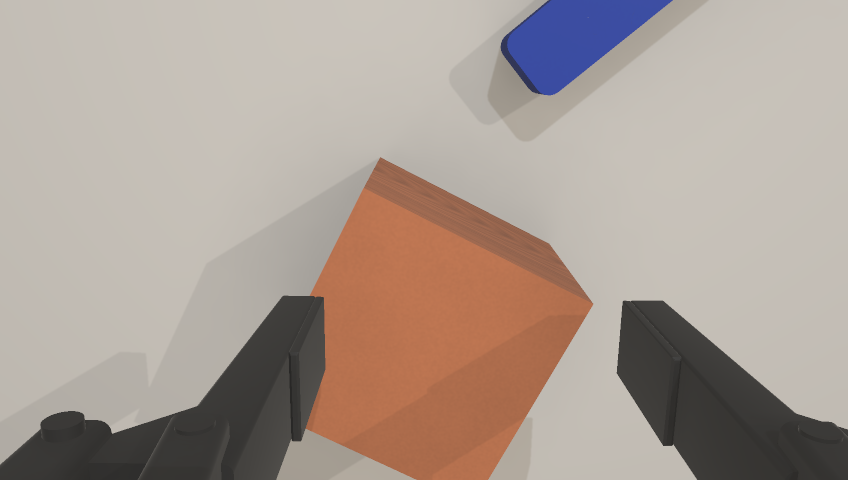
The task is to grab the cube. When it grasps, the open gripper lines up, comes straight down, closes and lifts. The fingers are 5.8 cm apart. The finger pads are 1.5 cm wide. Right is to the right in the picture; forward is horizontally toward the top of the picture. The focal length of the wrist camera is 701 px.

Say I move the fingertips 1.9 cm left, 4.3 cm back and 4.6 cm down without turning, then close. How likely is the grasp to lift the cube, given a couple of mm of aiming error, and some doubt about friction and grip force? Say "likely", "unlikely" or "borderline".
unlikely

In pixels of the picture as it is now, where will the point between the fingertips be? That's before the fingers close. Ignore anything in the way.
(387, 420)

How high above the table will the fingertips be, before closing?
2.1 cm
